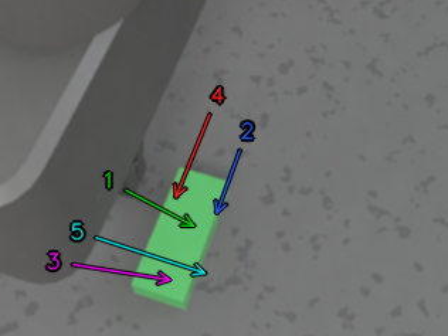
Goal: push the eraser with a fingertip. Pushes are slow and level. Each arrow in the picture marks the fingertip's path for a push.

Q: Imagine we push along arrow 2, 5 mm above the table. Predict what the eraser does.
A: It slides, and turns clockwise by about 5° (seen from above).
